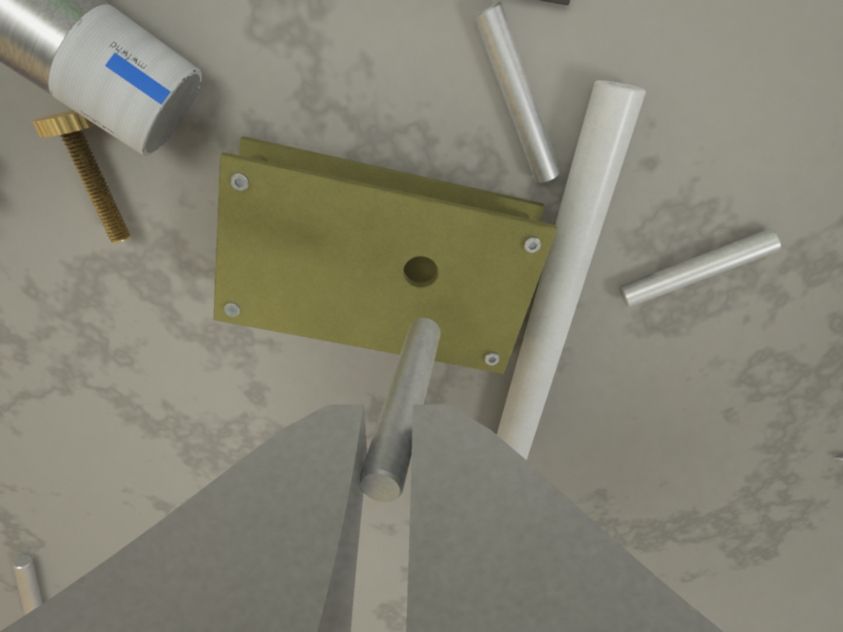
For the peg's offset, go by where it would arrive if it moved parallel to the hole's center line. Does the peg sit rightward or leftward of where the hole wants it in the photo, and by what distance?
Rightward, 1 mm

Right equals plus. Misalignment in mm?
1 mm

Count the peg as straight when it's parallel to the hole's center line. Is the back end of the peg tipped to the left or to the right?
left

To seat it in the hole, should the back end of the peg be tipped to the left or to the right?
right

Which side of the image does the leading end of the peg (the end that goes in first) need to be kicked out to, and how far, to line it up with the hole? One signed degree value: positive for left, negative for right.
9.1°
